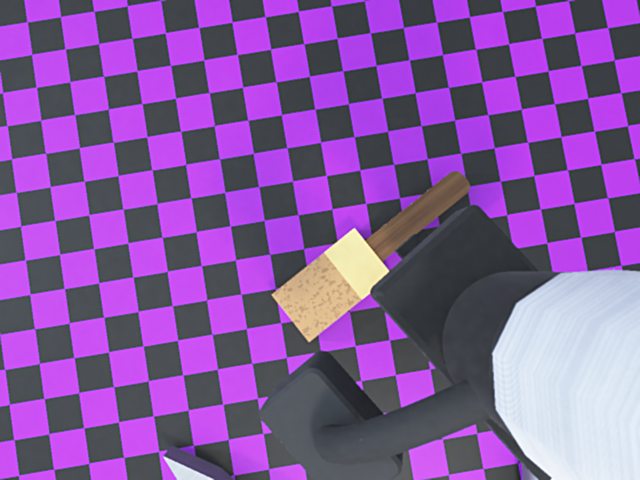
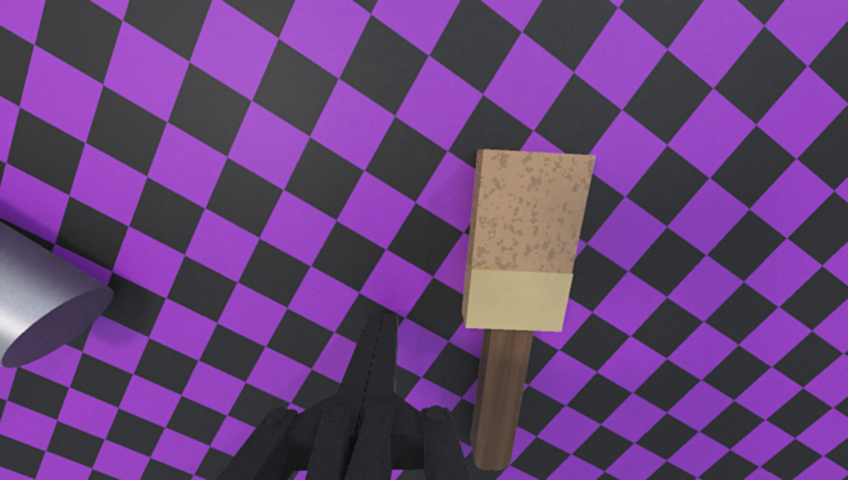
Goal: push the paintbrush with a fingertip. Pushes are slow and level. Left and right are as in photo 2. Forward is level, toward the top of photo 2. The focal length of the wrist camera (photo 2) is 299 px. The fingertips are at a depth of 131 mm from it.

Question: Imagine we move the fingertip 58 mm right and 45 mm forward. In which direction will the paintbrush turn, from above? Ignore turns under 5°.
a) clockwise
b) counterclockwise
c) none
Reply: a
